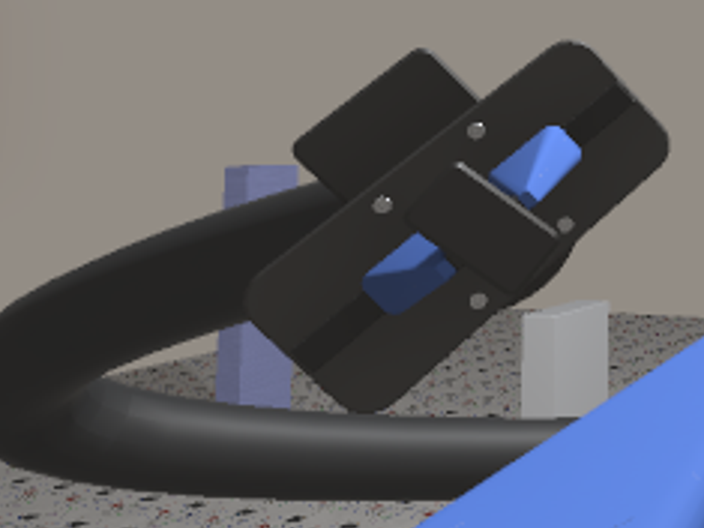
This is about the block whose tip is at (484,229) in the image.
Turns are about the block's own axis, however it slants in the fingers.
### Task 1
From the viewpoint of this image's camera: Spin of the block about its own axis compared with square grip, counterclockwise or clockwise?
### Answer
counterclockwise

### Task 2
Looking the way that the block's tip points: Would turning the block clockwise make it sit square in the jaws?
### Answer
no

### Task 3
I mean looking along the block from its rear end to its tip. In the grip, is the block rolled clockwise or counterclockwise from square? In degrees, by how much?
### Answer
9° clockwise

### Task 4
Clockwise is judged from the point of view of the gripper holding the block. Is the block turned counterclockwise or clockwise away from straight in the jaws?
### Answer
clockwise
